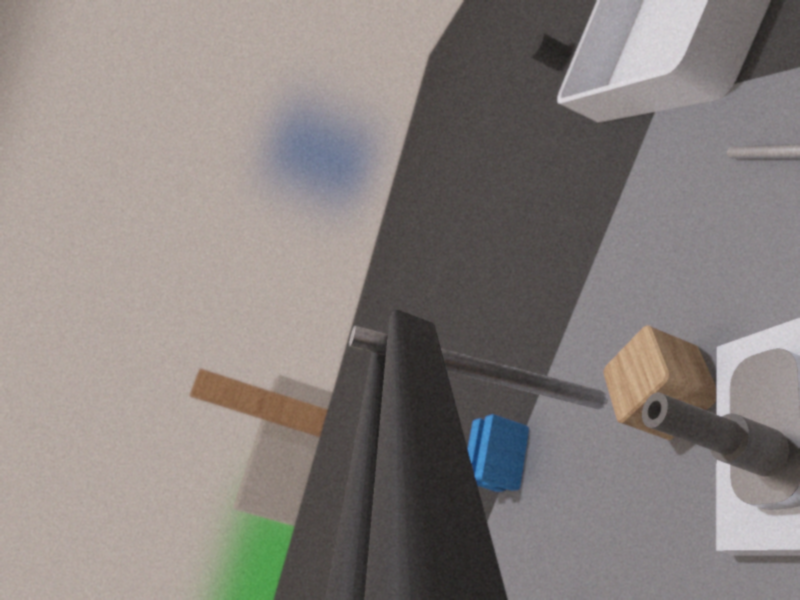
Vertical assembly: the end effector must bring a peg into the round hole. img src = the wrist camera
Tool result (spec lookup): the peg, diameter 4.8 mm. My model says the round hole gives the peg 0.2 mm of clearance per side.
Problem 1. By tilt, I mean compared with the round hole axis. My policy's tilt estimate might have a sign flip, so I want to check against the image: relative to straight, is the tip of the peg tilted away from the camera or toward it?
The tip is tilted toward the camera.
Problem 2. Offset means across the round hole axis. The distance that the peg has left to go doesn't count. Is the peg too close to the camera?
Yes.
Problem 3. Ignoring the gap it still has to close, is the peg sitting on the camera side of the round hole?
Yes
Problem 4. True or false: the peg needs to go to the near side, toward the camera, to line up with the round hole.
False
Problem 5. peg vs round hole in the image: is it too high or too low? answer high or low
low
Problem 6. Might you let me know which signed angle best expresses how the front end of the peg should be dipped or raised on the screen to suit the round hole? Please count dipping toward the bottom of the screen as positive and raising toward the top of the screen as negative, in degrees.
+5.3°
